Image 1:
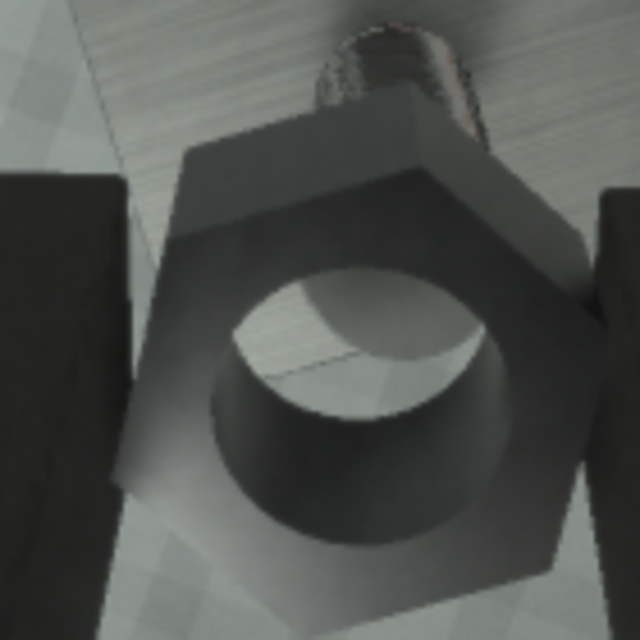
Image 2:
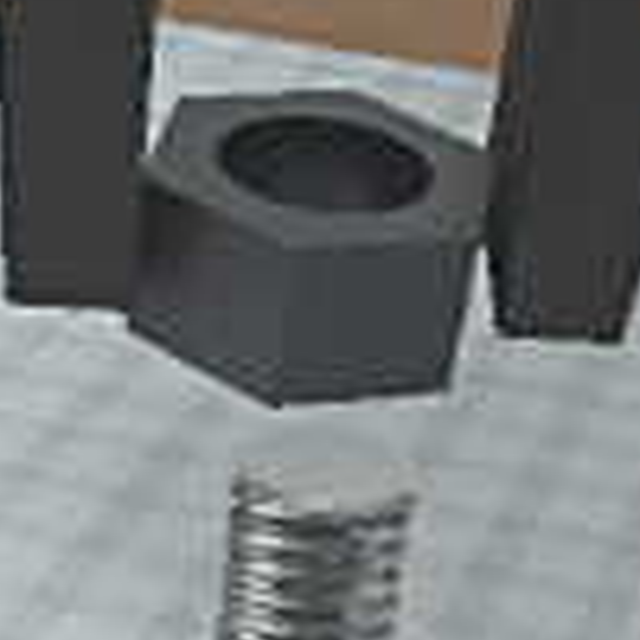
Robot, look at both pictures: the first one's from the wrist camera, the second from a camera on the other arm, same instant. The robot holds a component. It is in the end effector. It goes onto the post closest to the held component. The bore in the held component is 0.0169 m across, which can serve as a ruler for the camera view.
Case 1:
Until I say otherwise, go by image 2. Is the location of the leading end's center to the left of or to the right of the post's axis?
Left

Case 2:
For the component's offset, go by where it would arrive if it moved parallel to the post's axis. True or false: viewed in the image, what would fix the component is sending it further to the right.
True

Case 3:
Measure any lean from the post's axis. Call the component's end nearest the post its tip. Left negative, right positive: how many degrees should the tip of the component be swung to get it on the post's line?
2°

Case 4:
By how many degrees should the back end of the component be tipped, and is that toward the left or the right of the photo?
2°, toward the left.

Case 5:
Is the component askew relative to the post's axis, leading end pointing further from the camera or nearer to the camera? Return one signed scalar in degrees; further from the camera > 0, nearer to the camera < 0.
7
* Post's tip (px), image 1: (403, 256)
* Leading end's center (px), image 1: (357, 296)
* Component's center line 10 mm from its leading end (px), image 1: (360, 376)
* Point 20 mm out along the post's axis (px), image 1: (409, 363)
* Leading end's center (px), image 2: (300, 320)
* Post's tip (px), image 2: (325, 464)
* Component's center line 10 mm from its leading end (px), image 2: (317, 206)
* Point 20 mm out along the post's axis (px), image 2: (352, 228)
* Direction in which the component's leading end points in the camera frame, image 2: [-0.10, 0.79, 0.60]
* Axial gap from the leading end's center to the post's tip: 11.7 mm
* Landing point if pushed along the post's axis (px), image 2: (286, 456)
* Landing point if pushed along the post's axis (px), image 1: (359, 239)

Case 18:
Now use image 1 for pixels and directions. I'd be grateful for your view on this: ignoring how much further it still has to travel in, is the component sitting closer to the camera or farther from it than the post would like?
closer

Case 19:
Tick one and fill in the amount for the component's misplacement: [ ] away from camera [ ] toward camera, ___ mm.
Toward camera, 1.2 mm
